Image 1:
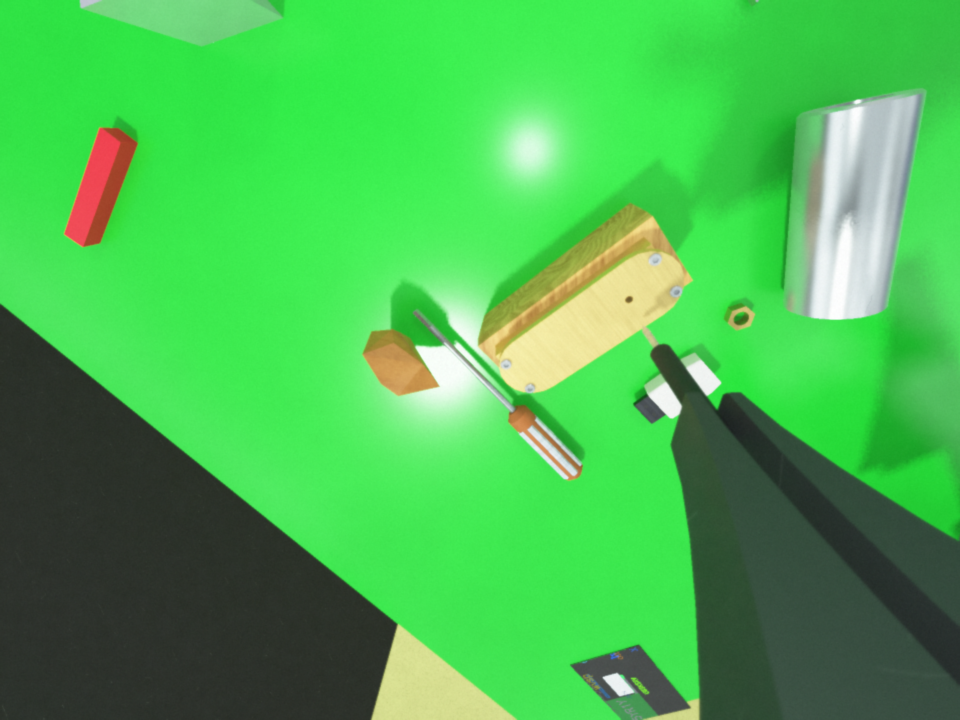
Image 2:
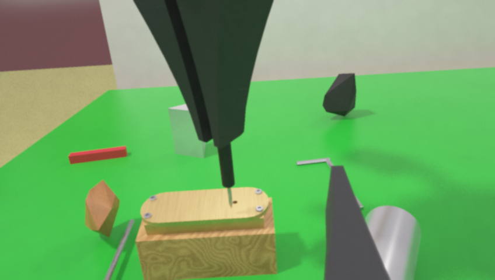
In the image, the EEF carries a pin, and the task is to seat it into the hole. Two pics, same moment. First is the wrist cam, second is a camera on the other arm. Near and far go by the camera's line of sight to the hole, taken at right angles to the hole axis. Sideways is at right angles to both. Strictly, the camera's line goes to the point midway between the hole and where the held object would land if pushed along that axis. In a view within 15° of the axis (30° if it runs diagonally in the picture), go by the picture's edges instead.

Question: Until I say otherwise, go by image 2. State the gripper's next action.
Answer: Move the pin 2.5 mm right and 9.2 mm away from the camera. Then guide it straight in.
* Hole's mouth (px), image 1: (629, 299)
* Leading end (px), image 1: (642, 325)
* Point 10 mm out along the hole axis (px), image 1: (638, 312)
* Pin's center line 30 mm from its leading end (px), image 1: (677, 376)
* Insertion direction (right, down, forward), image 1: [-0.01, -0.54, 0.84]
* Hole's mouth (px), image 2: (235, 202)
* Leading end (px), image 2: (231, 208)
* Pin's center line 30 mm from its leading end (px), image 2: (226, 164)
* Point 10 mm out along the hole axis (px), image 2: (233, 188)
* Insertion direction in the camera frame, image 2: [0.07, 0.85, 0.52]
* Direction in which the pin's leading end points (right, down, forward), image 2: [0.06, 0.84, 0.54]
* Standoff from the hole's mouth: 4.0 mm
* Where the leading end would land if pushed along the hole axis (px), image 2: (232, 213)
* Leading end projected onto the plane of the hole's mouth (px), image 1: (638, 320)
